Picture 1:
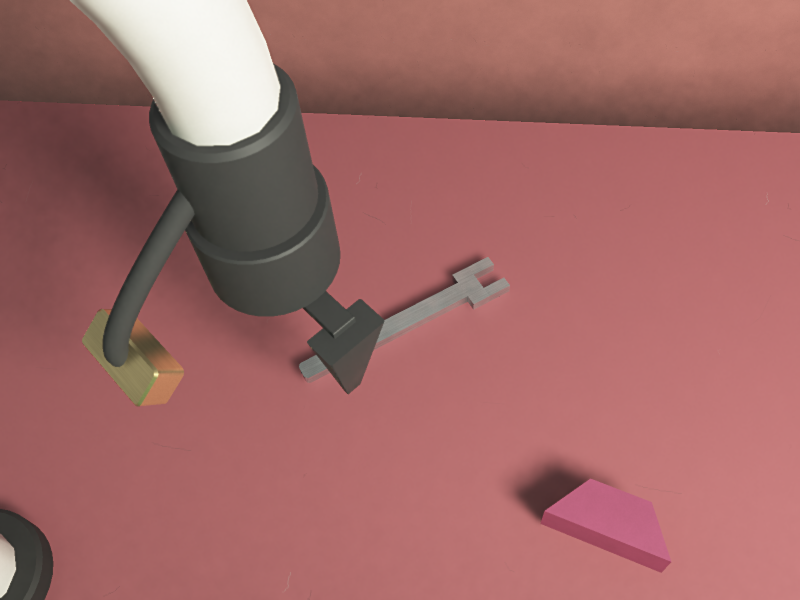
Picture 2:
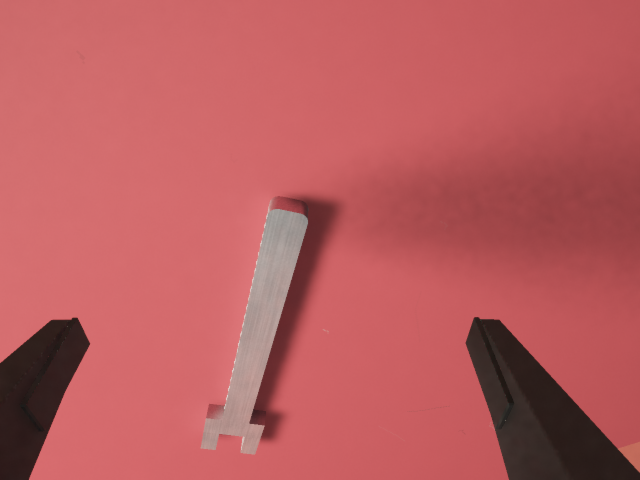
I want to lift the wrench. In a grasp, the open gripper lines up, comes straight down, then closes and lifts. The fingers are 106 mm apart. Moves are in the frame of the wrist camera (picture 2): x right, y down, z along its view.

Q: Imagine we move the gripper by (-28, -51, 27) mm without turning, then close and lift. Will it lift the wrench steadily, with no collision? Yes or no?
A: No

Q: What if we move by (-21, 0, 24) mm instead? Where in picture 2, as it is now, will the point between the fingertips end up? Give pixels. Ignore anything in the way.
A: (223, 315)

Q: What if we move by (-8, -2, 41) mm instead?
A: (268, 300)

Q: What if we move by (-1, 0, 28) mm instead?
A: (283, 312)

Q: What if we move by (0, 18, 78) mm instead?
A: (294, 333)
